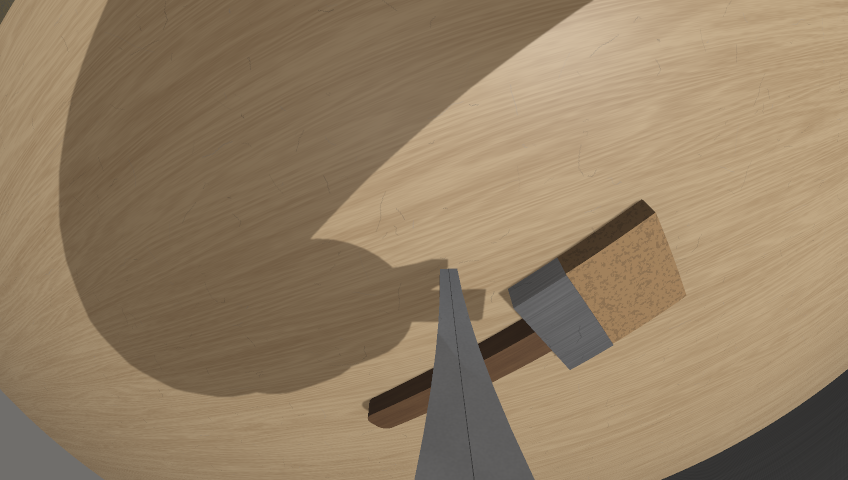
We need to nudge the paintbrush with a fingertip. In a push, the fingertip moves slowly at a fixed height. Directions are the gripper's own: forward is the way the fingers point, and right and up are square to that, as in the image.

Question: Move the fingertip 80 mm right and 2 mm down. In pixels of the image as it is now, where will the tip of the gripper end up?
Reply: (624, 275)

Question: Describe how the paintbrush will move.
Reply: It slides, and turns clockwise by about 15° (seen from above).
